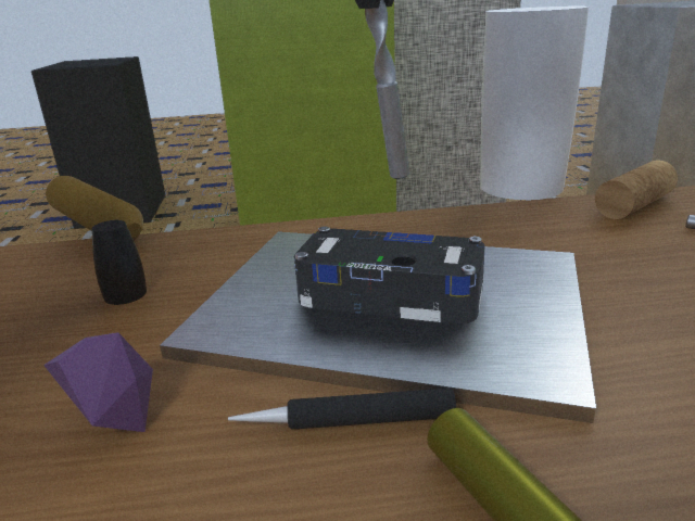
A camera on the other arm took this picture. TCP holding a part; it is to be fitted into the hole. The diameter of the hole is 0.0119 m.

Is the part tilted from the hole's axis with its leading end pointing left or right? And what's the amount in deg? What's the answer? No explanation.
Right, 7°

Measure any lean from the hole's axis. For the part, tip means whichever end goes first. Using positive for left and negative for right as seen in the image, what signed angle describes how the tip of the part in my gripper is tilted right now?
-7°

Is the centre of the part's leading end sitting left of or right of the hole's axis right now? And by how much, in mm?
Left, 1 mm

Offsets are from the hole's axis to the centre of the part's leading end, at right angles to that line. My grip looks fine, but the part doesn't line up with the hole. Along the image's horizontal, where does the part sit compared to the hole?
To the left of it.
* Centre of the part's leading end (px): (400, 175)
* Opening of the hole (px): (403, 259)
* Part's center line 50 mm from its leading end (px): (384, 67)
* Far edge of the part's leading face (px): (400, 172)
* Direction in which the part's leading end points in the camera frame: [0.18, 0.86, 0.48]
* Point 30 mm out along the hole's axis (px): (402, 203)
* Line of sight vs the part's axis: 68°

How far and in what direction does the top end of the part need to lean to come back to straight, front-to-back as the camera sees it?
5° away from the camera

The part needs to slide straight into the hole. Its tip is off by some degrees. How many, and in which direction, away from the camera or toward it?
5 degrees, away from the camera.

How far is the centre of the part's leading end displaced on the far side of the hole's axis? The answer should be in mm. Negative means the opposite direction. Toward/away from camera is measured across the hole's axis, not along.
0
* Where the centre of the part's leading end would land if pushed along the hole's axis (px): (400, 259)
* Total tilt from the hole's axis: 9°
